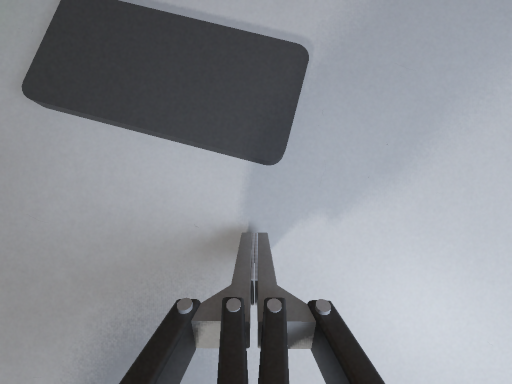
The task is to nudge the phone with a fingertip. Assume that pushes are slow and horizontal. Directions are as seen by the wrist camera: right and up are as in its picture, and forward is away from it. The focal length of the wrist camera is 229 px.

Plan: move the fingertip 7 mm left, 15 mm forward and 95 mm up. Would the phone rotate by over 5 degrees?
Yes

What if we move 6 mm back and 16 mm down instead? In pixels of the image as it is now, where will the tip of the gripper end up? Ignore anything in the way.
[254, 281]

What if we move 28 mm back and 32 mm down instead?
[254, 348]
